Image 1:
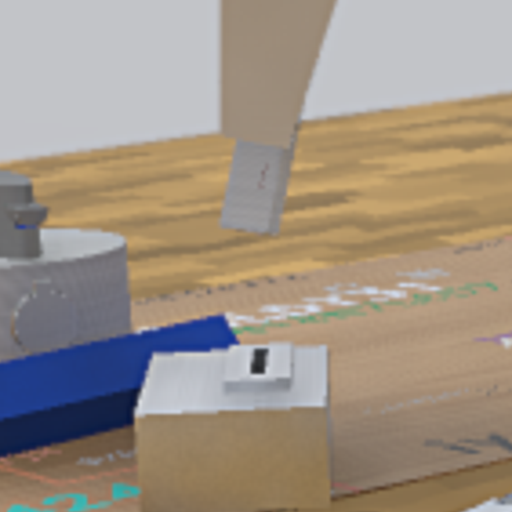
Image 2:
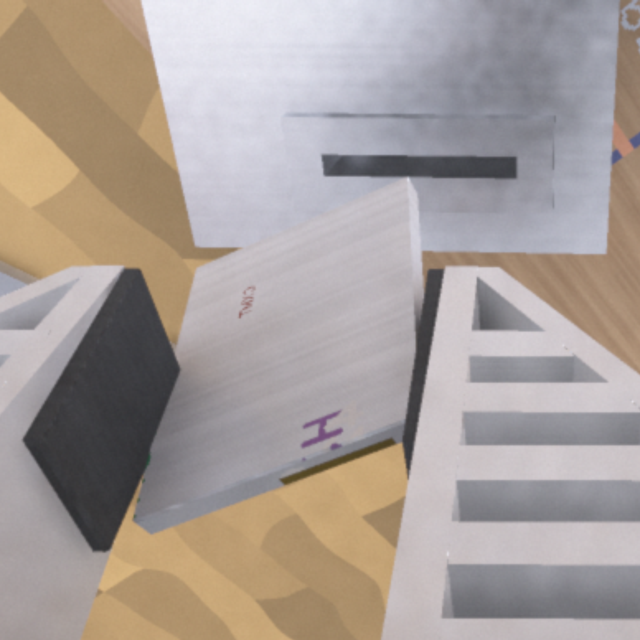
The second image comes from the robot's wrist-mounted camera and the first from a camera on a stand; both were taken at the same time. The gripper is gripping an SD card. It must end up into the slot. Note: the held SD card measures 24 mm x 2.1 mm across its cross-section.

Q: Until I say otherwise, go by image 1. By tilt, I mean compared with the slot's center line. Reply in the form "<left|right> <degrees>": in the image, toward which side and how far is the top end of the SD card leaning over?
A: right 15

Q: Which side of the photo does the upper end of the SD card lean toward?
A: The right.

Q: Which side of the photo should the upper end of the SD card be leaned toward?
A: The left.

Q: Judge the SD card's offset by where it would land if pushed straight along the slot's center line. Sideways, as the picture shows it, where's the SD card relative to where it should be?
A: Too far left

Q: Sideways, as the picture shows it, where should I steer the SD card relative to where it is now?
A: Further right

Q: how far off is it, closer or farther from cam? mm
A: closer, 7.5 mm

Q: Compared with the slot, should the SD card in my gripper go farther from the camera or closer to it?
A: It should go farther from the camera.

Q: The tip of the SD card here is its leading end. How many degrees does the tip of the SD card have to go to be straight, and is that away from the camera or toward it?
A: 10°, away from the camera

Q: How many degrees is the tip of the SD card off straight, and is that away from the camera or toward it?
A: 10°, toward the camera
